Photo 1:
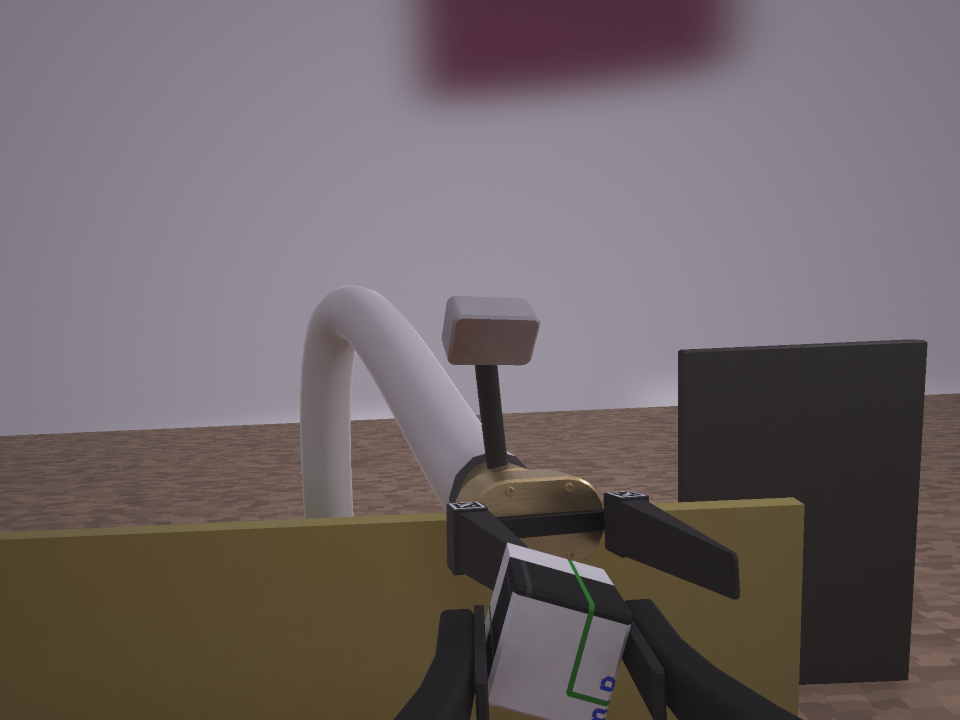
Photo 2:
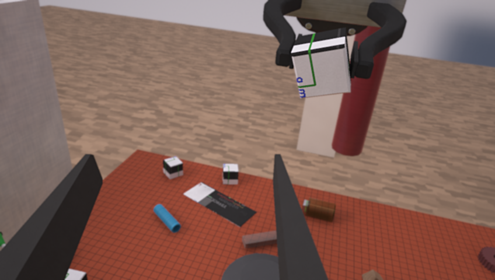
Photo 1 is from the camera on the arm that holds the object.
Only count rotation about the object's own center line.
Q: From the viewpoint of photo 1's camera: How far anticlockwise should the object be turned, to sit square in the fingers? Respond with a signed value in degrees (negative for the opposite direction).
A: +18
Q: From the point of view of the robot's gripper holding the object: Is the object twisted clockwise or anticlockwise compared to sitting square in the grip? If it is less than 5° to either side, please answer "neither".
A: Clockwise
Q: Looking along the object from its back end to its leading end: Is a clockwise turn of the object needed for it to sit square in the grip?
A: No
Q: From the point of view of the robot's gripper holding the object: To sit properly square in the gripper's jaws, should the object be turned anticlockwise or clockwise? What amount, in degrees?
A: 18° anticlockwise
